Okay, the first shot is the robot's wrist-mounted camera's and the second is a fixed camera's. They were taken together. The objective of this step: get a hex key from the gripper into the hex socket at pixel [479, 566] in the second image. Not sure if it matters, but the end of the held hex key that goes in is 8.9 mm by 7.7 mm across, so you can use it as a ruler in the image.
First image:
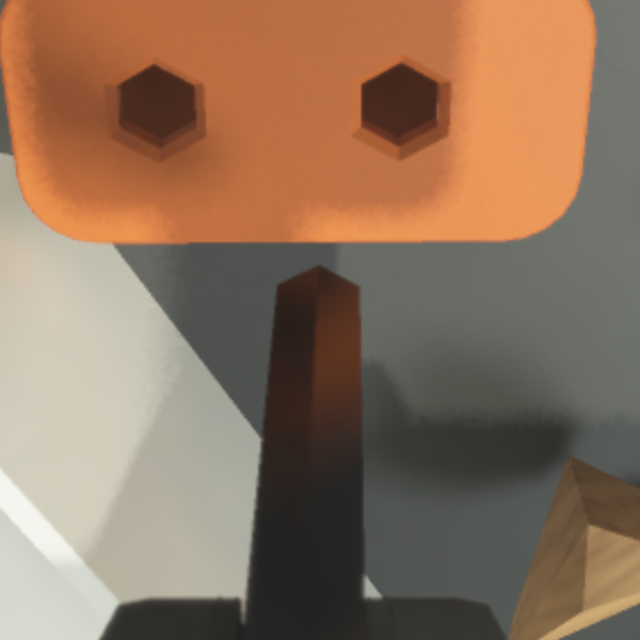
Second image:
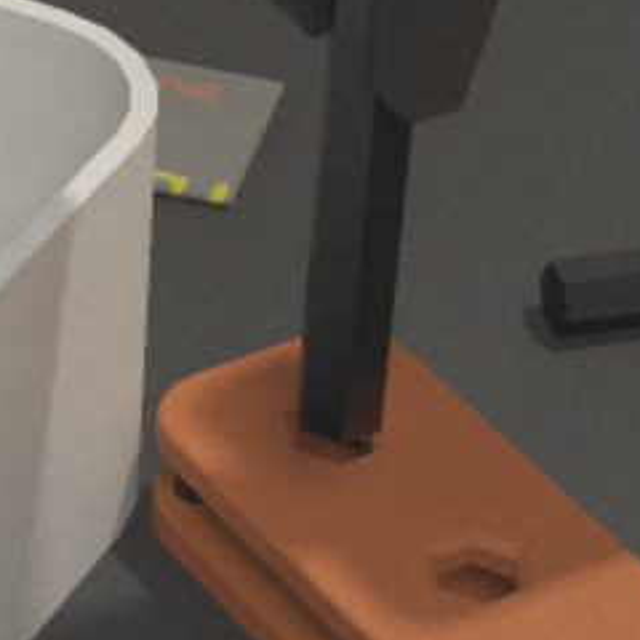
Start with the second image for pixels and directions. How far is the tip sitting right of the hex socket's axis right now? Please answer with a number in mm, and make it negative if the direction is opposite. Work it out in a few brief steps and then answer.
Tip at (338, 420), hex socket at (479, 566)
Gap along the axis ≈ 17.2 mm
Pushed straight in, it lands at (325, 560)
Its miss has a component of 153.5 px left
Scale that way ≈ 10.28 px/mm
Offset = 153.5 / 10.28 = 14.9 mm
=> -14.9

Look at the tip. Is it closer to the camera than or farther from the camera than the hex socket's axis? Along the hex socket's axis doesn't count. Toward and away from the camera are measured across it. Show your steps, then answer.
The second image: tip at (338, 420), hex socket at (479, 566)
The first image: tip at (318, 303), hex socket at (400, 109)
Let g be the gap along the axis, d the offset away from the second image's camera, and s the offset to the right in the second image
s ≈ -14.9 mm
In the second image it looks 11.9 mm out along the axis: 0.77 g + 0.64 d + 0.02 s = 11.9
In the first image it looks 16.8 mm out along the axis: 0.38 g - 0.69 d - 0.62 s = 16.8
Solving: g = 17.1 mm, d = -1.5 mm
=> Closer
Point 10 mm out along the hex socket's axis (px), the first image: (406, 149)
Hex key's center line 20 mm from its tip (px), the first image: (313, 427)
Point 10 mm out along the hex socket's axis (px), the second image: (489, 486)
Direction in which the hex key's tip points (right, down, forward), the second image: [-0.09, 0.81, 0.58]
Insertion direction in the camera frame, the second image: [-0.09, 0.80, 0.60]
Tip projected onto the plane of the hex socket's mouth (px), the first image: (318, 220)

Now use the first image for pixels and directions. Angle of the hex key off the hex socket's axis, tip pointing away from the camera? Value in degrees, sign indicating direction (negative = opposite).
1

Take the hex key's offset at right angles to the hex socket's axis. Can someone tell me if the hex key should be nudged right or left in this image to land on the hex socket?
It should be nudged right.

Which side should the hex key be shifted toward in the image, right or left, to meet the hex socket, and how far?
Right, 9.0 mm
